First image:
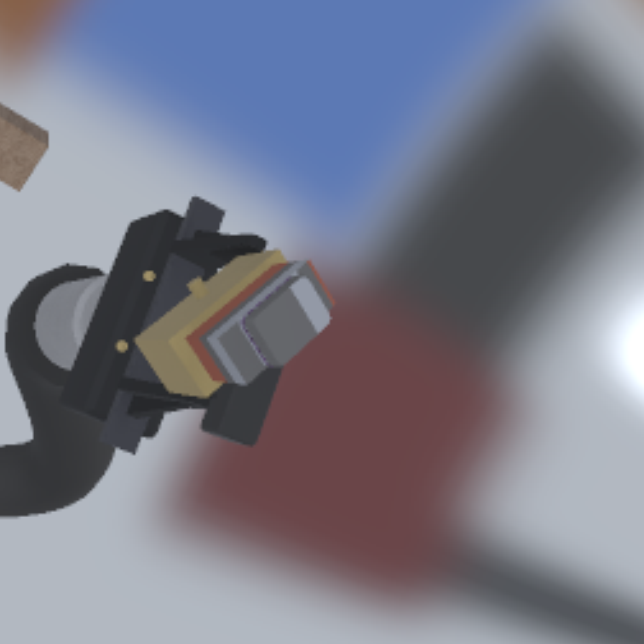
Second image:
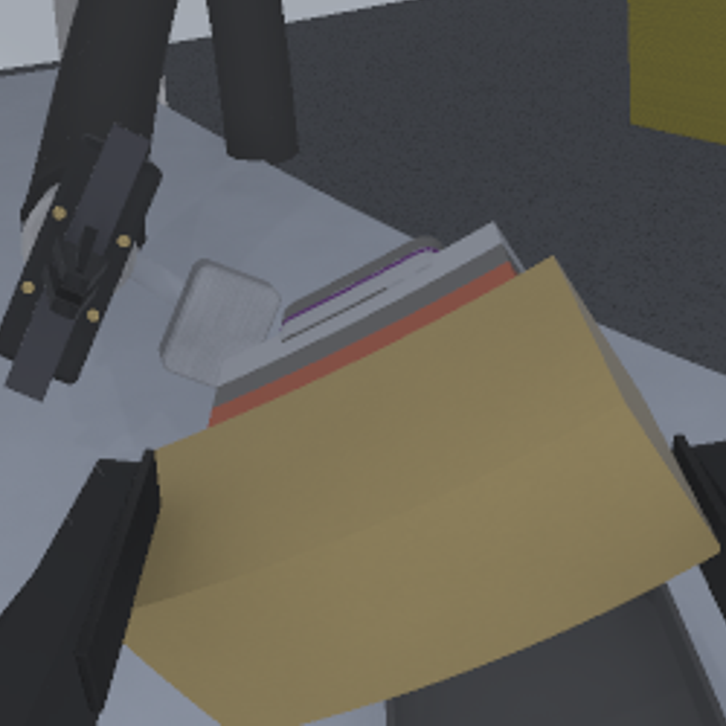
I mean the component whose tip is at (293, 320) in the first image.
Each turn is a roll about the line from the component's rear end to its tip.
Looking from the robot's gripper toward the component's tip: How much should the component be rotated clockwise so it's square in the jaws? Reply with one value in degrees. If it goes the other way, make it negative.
+31
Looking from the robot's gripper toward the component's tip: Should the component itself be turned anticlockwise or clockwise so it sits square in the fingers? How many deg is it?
31 deg clockwise
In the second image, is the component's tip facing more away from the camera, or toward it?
Away
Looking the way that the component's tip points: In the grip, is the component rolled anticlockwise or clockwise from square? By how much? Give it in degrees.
31 deg anticlockwise
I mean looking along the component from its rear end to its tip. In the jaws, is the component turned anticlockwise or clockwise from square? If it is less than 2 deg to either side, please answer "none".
Anticlockwise
